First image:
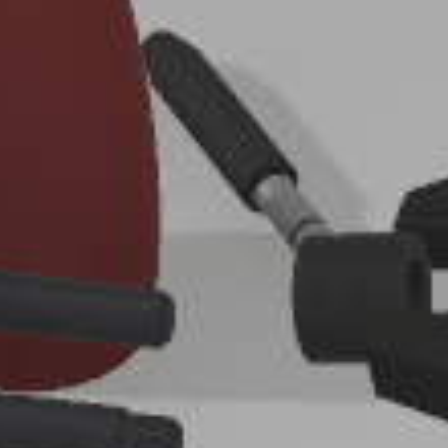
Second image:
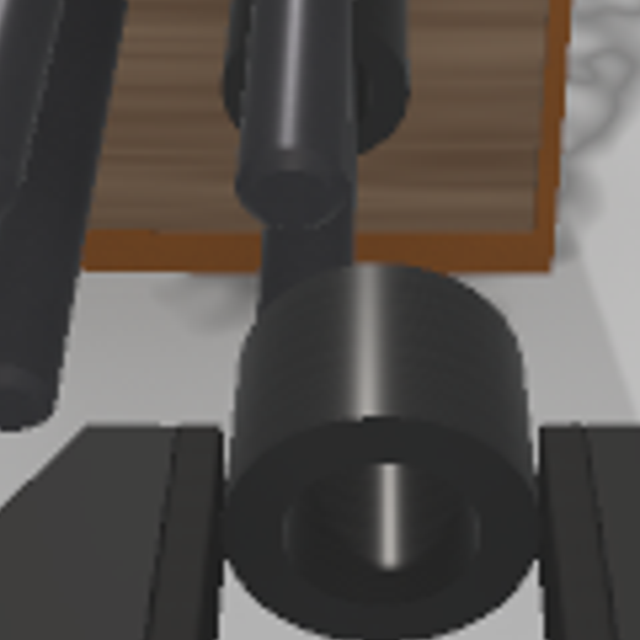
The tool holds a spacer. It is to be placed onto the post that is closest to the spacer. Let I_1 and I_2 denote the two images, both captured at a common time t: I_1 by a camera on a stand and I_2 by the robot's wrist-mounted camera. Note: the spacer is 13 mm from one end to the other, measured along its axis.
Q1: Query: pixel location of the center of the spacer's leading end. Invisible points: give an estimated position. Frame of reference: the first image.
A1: [309, 299]

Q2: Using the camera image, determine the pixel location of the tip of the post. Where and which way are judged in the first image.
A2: [171, 321]

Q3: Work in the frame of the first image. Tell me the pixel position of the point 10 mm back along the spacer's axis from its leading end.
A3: [389, 297]

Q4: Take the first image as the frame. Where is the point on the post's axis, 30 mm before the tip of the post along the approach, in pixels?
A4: [415, 350]

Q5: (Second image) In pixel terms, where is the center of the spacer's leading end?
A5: [381, 376]

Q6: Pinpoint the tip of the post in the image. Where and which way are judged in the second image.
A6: [291, 200]

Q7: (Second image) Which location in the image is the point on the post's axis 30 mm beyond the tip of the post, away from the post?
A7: [269, 589]

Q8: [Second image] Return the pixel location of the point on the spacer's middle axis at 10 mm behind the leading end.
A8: [381, 492]

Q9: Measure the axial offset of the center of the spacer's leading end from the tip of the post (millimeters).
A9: 15.9 mm

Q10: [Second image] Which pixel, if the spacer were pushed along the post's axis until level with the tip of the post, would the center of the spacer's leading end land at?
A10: [381, 187]

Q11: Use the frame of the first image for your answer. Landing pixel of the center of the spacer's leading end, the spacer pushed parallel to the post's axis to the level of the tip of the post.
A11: [181, 284]

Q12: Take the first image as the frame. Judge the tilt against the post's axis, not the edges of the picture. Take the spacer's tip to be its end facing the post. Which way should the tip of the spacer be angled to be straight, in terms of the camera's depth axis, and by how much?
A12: Toward the camera, 6.8°

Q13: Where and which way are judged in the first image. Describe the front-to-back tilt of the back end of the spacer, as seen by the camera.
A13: Leaning toward the camera

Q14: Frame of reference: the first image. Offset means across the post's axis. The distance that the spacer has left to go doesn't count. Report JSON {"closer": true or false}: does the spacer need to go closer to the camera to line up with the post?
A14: {"closer": true}

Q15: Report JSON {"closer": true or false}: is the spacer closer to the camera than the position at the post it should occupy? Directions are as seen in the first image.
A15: {"closer": false}

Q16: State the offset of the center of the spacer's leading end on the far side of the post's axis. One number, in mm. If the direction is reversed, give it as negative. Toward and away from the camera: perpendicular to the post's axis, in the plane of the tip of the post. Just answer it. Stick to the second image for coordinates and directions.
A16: -1.3

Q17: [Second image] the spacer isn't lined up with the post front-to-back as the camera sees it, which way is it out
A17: forward, toward the camera
